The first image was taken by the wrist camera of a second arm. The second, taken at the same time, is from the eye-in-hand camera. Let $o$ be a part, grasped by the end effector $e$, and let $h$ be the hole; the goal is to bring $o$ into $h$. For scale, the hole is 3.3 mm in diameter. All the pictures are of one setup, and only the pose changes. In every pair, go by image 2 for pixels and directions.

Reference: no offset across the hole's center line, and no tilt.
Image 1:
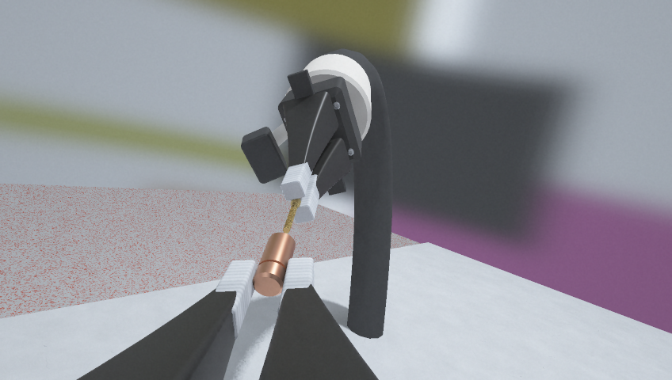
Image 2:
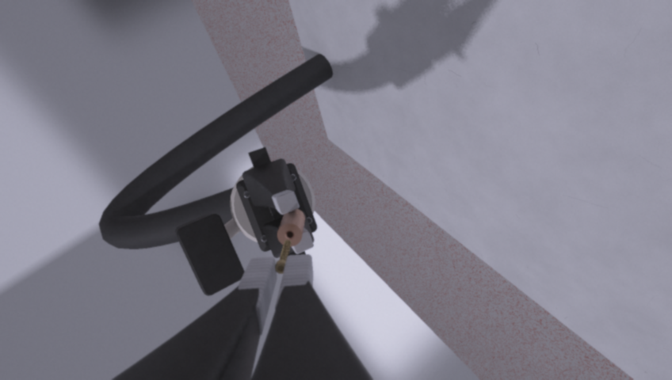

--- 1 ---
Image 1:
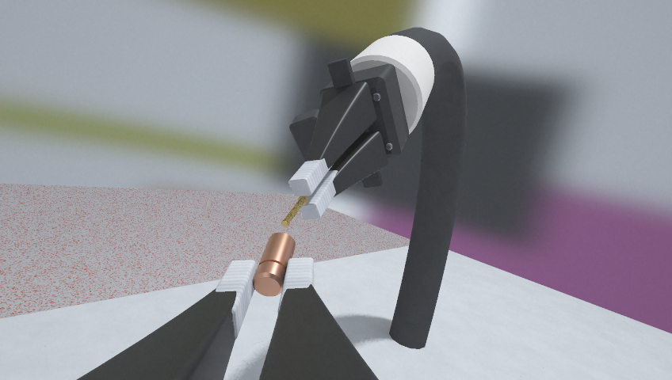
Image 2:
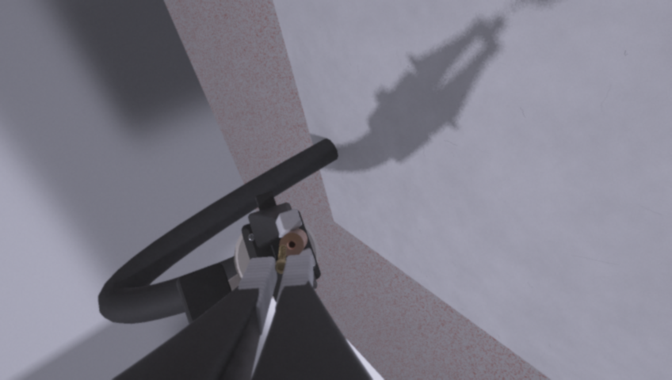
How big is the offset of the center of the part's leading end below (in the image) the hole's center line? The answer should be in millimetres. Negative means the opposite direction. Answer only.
0.1
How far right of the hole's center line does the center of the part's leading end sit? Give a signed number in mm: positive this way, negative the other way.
-2.7
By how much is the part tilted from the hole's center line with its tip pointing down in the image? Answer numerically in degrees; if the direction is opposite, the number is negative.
-9
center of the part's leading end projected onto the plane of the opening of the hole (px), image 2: [285, 245]

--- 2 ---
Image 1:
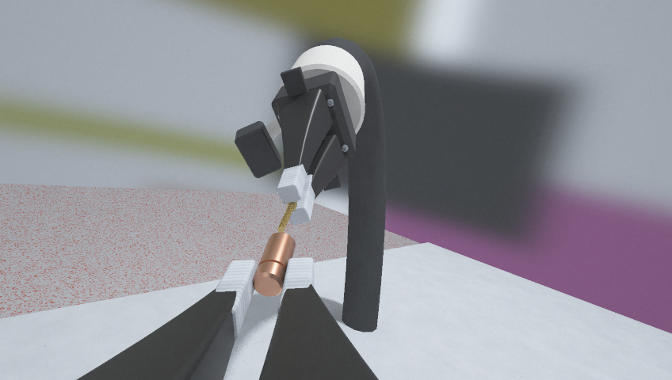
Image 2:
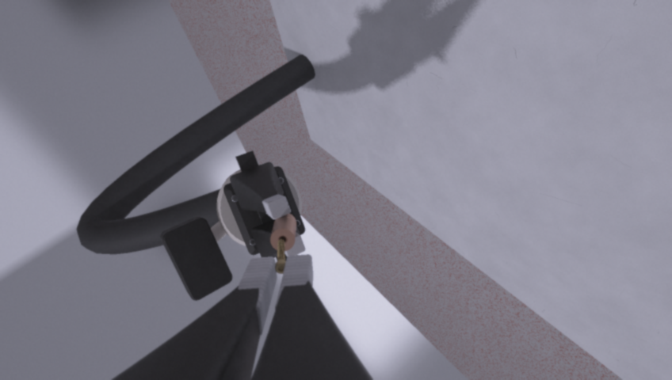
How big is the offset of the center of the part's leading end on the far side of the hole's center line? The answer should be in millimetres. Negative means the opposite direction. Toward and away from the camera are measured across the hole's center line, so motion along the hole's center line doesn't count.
-3.0
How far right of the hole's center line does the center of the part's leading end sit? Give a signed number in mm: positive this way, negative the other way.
-0.5
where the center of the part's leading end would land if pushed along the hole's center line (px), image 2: [282, 233]

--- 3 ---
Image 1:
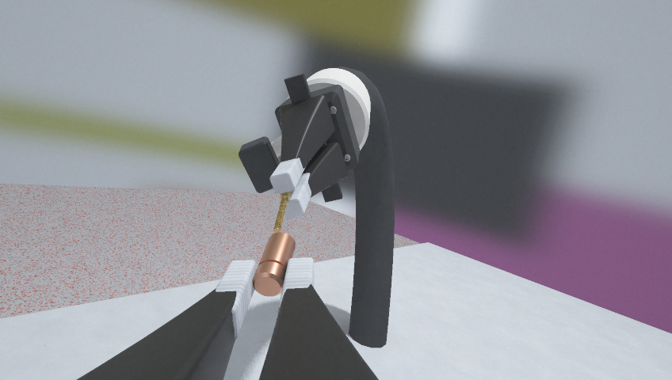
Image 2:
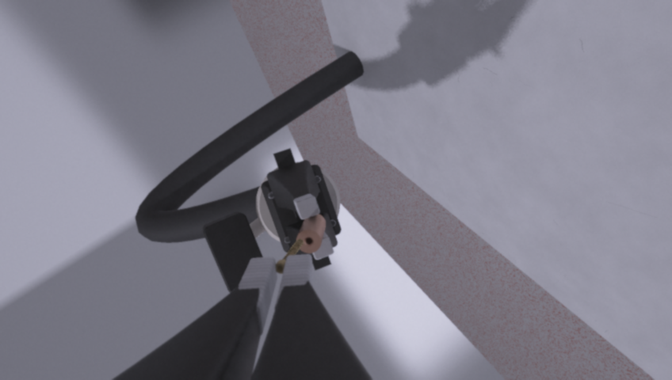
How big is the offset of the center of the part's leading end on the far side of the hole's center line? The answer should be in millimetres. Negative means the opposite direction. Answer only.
-1.3
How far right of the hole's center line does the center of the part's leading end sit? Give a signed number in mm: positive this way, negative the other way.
-3.4
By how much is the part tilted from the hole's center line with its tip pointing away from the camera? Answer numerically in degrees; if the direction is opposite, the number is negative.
-4
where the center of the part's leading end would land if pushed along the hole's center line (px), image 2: [302, 236]
